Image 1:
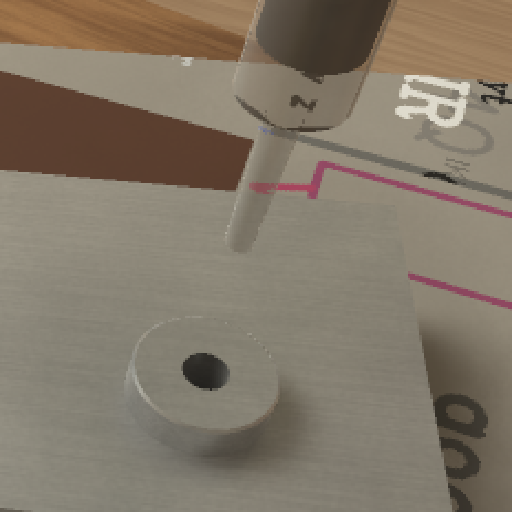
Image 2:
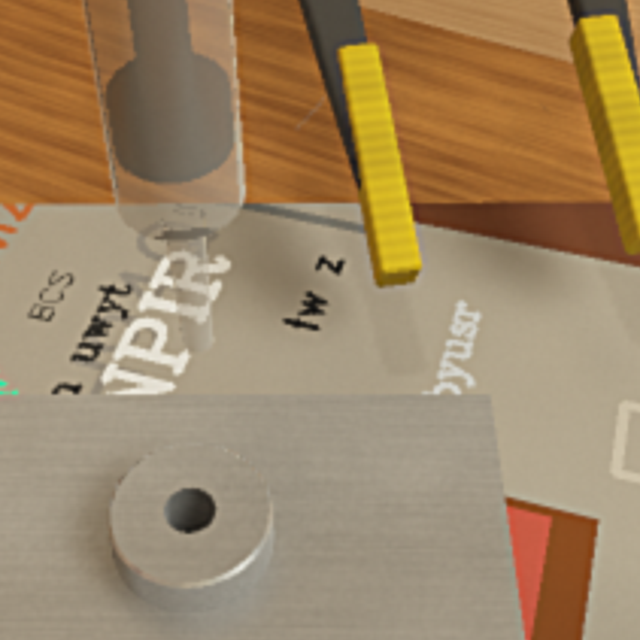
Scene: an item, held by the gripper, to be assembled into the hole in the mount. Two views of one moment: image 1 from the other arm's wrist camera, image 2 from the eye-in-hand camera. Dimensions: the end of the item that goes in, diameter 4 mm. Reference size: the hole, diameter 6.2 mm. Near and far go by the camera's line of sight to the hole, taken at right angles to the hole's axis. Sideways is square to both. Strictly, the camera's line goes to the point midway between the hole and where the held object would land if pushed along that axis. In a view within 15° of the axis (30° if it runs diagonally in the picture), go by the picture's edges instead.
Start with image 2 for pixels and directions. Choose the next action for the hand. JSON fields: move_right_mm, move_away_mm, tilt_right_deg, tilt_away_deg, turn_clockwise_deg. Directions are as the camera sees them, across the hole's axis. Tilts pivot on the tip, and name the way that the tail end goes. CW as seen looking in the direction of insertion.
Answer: {"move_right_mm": -2.7, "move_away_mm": -2.0, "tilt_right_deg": 1, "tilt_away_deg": 2, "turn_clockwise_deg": 0}
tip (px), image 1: (238, 242)
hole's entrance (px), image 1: (205, 371)
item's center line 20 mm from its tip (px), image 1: (287, 108)
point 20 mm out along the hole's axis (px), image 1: (242, 272)
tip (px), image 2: (197, 340)
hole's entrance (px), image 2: (190, 510)
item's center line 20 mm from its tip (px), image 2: (182, 208)
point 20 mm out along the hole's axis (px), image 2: (178, 403)
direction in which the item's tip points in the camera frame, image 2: [0.05, 0.73, 0.68]
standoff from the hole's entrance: 27.6 mm
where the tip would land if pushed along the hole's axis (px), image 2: (211, 492)
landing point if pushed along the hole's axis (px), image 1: (188, 383)
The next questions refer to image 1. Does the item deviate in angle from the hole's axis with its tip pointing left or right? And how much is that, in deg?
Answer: 0°
